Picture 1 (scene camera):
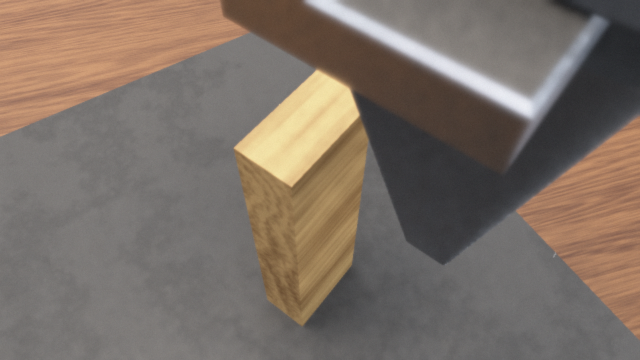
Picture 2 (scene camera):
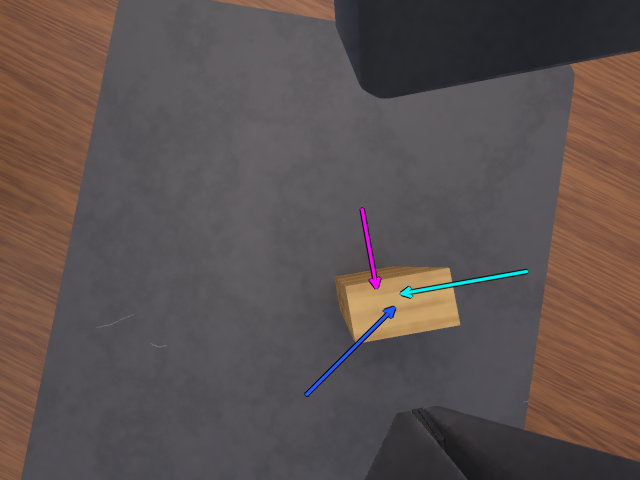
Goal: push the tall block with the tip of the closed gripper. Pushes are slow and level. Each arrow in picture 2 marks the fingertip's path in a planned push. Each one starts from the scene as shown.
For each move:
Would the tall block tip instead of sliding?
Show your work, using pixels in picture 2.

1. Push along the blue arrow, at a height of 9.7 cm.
Center of mass: (380, 294)
Path: (306, 394) to (393, 308)
The push is 9.7 cm up, and the edge of the base is 1.9 cm past the center of mass.
Tipping takes table friction over about 0.2, and most tables have more.
Answer: Yes.

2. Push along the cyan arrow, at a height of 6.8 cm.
Center of mass: (380, 294)
Path: (526, 271) to (402, 293)
The push is 6.8 cm up, and the edge of the base is 1.7 cm past the center of mass.
Tipping takes table friction over about 0.2, and most tables have more.
Answer: Yes.
